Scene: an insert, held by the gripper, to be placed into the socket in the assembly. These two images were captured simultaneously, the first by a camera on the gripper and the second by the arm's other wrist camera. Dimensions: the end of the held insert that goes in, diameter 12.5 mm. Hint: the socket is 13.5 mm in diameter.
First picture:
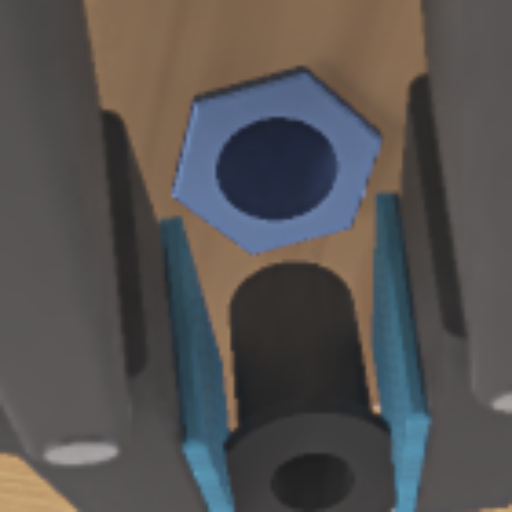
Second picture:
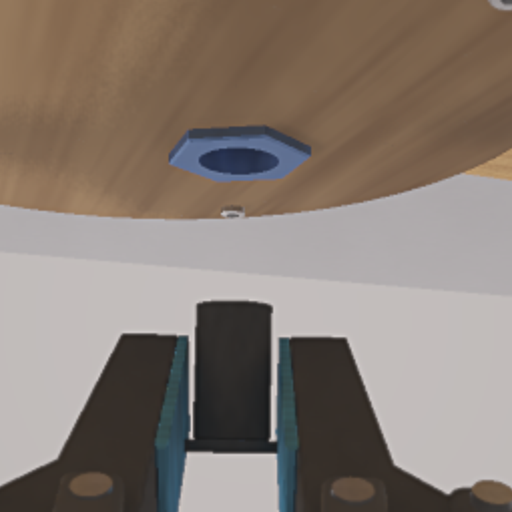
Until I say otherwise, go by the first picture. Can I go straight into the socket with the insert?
Yes. It's lined up and straight, so push it straight in.
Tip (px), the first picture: [291, 311]
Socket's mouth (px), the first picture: [277, 170]
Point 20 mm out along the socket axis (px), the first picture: [292, 283]
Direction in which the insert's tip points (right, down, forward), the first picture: [-0.11, -0.71, 0.69]
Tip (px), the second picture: [234, 306]
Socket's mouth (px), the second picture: [238, 161]
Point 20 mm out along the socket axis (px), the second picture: [237, 279]
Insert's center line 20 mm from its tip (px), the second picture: [231, 429]
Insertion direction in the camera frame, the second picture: [0.01, -0.99, 0.14]
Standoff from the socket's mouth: 24.4 mm
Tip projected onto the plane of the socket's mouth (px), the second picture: [236, 161]
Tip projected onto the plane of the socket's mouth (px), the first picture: [273, 171]
